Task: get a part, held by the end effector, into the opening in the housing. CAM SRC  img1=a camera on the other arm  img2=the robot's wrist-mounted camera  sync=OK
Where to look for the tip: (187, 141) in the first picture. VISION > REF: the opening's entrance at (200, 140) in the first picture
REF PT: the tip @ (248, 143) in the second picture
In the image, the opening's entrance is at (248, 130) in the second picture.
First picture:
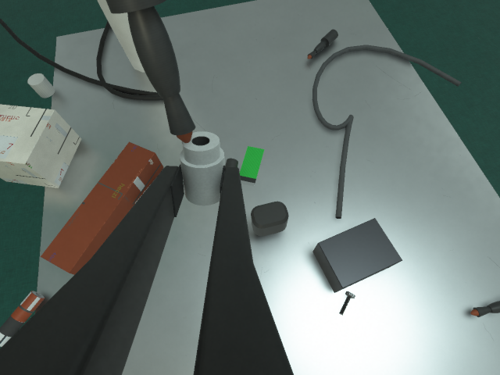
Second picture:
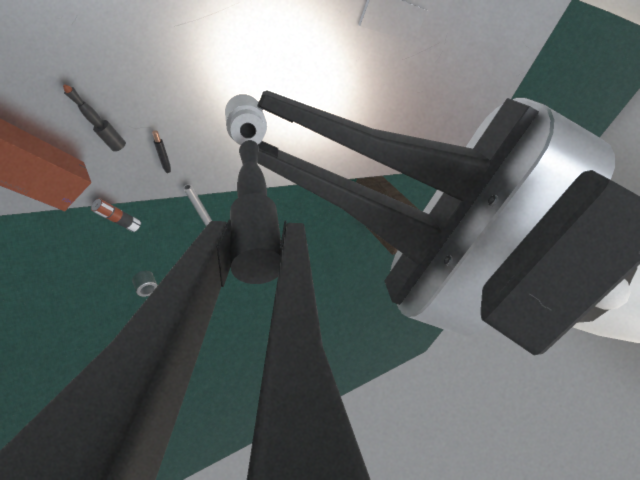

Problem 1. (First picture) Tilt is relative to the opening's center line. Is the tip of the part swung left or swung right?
It's swung right.
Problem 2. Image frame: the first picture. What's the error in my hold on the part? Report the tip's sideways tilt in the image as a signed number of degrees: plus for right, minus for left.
11°
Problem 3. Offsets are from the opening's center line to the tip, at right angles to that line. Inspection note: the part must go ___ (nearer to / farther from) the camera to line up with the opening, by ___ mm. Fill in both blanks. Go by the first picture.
Farther from, 0.9 mm
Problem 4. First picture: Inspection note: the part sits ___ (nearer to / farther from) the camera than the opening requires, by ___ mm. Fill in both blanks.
Nearer to, 0.9 mm
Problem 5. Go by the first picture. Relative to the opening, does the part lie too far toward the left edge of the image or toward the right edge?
It lies too far toward the left edge.
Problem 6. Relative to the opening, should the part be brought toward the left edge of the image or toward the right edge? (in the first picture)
It should be brought toward the right edge.
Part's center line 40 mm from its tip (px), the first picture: (142, 12)
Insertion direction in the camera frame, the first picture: [-0.03, 0.76, 0.64]
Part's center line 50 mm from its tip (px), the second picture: (255, 228)
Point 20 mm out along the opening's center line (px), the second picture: (252, 149)
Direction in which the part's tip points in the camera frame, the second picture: [-0.17, -0.70, 0.70]
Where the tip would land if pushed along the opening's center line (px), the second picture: (248, 142)
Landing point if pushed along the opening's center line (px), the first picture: (187, 143)
